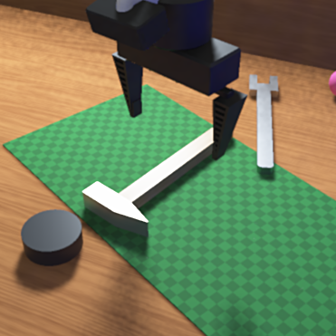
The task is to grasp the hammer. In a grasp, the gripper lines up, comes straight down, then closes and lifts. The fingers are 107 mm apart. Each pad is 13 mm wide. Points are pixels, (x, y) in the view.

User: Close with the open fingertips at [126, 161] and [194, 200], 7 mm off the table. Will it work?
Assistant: Yes.
